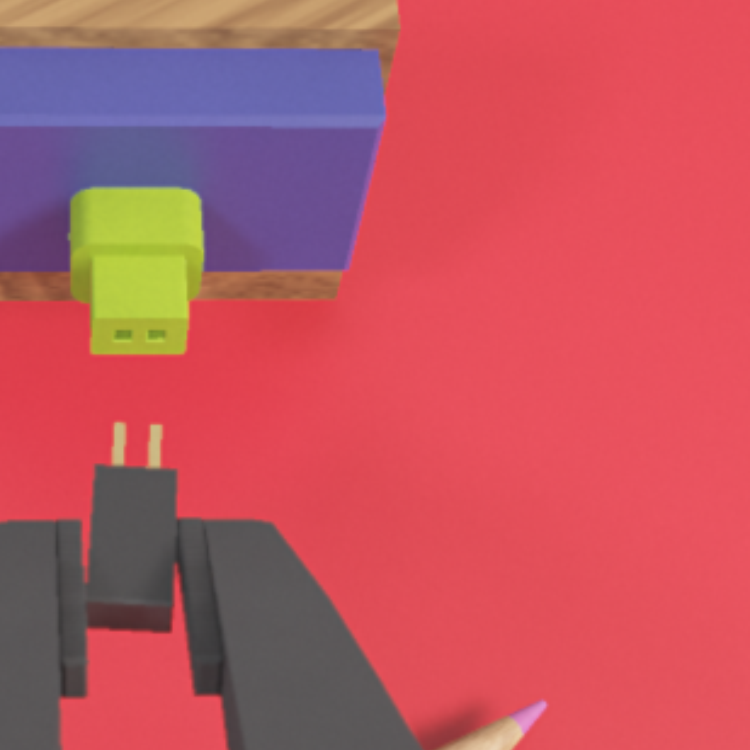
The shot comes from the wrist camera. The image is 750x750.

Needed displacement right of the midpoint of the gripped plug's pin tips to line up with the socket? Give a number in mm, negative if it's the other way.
0.5
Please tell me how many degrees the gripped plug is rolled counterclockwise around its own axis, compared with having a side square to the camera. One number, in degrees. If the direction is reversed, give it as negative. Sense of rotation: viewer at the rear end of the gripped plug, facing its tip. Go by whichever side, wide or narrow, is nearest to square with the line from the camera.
-1
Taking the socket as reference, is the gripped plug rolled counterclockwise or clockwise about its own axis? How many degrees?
0°
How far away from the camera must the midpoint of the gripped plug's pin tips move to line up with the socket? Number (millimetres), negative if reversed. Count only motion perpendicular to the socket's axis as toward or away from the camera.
7.0
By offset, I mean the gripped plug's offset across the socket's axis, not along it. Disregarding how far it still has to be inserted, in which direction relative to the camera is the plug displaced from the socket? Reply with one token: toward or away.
toward
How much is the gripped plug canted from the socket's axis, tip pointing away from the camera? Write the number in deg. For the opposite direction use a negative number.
13
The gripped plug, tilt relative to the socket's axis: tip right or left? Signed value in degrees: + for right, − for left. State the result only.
4
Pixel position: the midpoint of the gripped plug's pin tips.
(137, 427)
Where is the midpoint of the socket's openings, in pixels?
(139, 336)
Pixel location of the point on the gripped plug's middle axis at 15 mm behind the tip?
(132, 542)
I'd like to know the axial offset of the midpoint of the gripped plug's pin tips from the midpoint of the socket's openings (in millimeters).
15.8
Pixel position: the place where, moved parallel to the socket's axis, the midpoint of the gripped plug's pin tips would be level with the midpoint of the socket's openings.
(132, 297)
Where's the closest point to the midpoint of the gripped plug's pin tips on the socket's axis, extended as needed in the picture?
(144, 464)
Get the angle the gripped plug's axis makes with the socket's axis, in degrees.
13
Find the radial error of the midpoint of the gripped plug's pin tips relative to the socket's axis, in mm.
7.0
